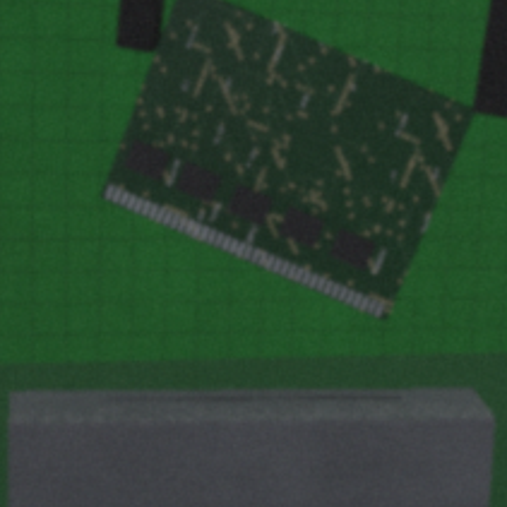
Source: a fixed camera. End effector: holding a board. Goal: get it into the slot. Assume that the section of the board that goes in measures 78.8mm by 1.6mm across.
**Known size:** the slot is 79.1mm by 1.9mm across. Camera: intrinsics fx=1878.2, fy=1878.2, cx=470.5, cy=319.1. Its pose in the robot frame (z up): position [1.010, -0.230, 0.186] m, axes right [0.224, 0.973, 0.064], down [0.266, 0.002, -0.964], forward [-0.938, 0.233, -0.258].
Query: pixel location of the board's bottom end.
[243, 259]

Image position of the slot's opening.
[255, 398]

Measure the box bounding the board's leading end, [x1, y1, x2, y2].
[105, 199, 380, 319]

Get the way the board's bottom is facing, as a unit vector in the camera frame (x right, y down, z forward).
[-0.39, 0.90, 0.20]

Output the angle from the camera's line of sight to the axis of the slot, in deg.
72°

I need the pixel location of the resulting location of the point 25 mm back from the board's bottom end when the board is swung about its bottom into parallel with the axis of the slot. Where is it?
[246, 161]

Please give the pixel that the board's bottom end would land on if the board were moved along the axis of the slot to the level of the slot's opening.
[238, 409]

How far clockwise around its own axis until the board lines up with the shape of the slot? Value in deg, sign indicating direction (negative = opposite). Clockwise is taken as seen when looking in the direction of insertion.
-18

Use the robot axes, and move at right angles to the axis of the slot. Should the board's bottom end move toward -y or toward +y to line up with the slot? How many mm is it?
+y, 6 mm

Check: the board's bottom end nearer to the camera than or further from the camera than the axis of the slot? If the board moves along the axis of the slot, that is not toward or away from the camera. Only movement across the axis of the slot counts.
Nearer

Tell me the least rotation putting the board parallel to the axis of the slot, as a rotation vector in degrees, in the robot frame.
[19, -2, 0]

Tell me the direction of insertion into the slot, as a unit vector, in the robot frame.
[0.00, 0.00, -1.00]
